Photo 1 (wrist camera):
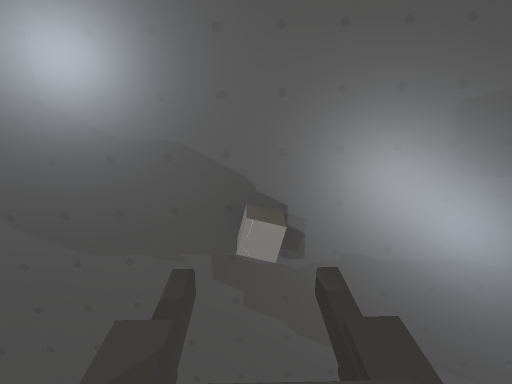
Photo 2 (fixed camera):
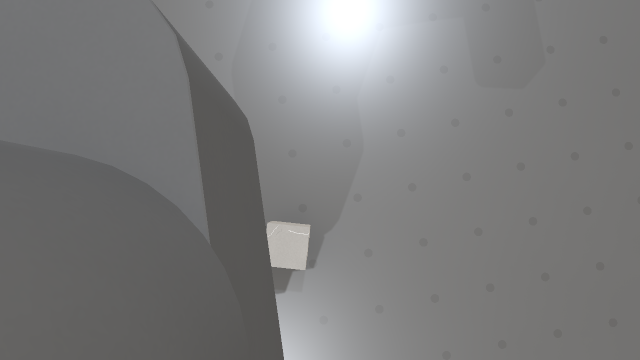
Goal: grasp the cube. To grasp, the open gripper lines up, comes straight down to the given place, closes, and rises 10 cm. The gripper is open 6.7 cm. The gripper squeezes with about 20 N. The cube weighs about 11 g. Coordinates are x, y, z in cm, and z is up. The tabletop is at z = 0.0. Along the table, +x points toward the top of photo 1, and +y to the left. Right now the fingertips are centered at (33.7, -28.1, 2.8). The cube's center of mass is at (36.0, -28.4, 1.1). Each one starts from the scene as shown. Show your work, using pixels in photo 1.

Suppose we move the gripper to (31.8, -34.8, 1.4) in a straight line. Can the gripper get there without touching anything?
Path of the gripper's tip: (255, 281) to (361, 293)
Height above the table: 2.8 cm to 1.4 cm
Nothing is in the way.
Answer: Yes.

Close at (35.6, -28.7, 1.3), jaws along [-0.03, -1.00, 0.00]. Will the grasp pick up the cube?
Open fingertips: (207, 237) and (321, 239)
Their height above the table: 1.3 cm
Way in: clear.
The fingers overlap it by 1.0 cm from their tips.
Width at the pads: 2.4 cm
Once gripped, the pads press on it head-on.
Weight: about 11 g
Center of mass: (260, 232), 0.4 cm horizontally from the middle of where it's gripped
The pads can hold that.
Answer: Yes.
